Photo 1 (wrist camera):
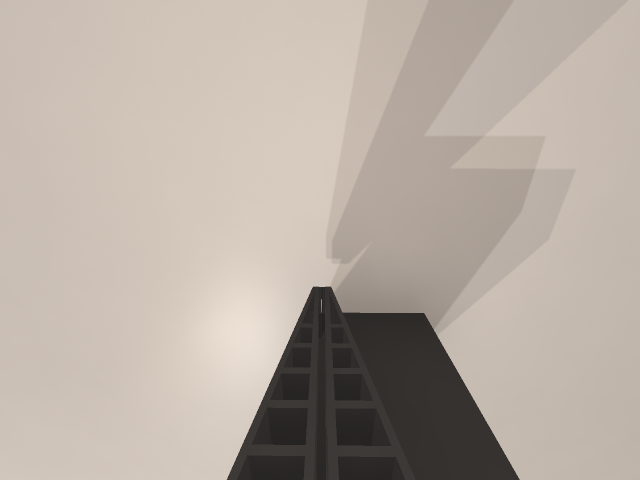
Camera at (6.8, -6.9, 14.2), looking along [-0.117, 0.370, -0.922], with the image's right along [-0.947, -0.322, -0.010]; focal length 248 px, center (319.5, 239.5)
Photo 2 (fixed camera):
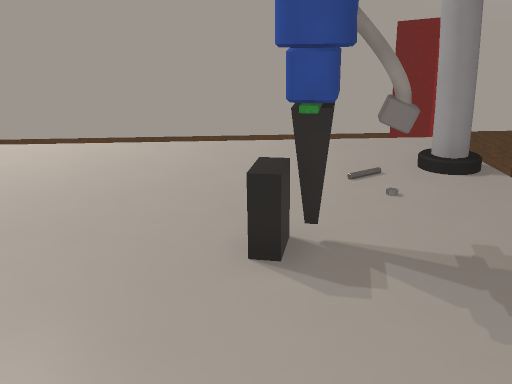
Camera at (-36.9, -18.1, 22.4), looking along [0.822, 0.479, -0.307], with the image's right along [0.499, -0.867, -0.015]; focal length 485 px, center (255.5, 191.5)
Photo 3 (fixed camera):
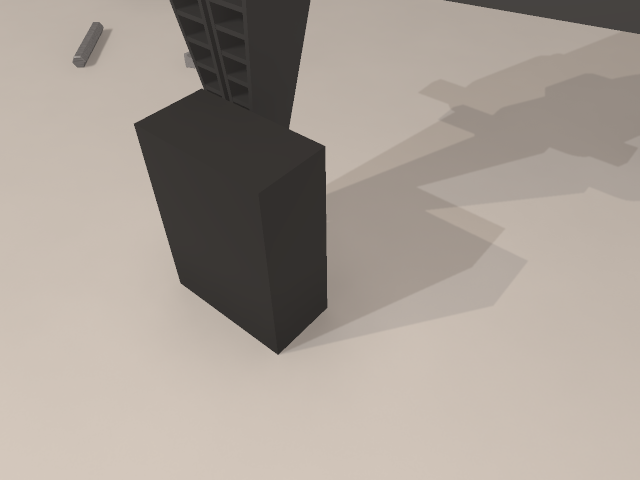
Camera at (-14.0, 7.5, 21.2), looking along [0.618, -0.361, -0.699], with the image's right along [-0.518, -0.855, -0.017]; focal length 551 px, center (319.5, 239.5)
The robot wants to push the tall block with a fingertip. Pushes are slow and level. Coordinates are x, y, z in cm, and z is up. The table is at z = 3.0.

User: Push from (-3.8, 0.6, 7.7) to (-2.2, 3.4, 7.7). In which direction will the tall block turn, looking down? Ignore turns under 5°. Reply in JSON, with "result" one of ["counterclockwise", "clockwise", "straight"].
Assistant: {"result": "clockwise"}
